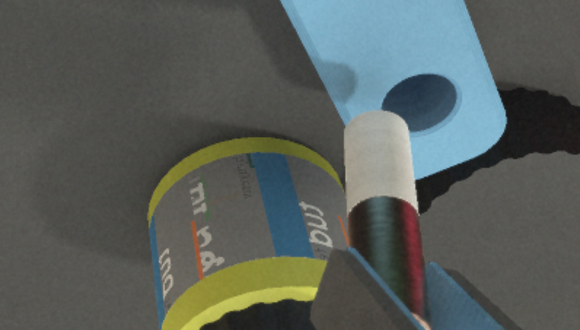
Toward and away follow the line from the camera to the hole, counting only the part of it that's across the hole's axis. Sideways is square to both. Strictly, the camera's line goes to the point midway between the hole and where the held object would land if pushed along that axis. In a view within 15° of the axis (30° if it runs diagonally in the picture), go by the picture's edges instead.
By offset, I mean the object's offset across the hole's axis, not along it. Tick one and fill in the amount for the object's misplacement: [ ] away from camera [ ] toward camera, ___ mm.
Toward camera, 8.3 mm
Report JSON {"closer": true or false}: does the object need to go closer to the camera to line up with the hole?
{"closer": false}
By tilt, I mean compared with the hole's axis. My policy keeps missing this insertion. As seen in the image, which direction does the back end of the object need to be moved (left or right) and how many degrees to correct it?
Right, 10.5 degrees
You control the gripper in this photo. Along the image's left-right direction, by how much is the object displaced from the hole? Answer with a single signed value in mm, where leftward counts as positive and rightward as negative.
+8.5 mm
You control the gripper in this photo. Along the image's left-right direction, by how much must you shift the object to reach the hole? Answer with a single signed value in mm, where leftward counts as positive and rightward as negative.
-8.5 mm
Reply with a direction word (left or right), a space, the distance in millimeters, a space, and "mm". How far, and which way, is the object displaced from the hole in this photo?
left 8.5 mm
